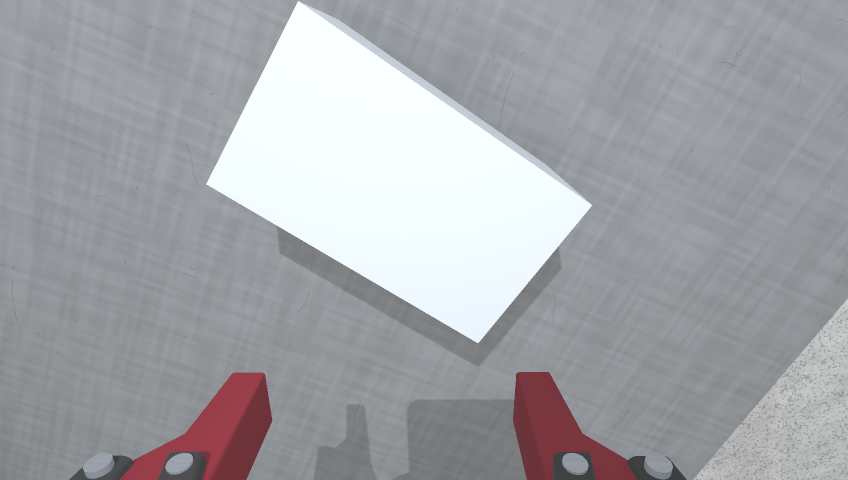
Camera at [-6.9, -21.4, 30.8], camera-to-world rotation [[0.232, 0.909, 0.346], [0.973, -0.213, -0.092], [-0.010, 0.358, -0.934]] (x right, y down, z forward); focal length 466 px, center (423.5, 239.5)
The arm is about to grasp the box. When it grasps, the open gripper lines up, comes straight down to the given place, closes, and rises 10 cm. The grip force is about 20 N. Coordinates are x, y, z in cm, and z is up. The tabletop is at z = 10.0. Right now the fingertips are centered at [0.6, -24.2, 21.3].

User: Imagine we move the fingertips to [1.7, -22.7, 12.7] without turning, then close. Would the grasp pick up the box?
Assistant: No

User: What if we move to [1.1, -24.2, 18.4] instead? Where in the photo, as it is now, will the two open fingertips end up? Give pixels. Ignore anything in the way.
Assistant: [305, 349] and [501, 349]
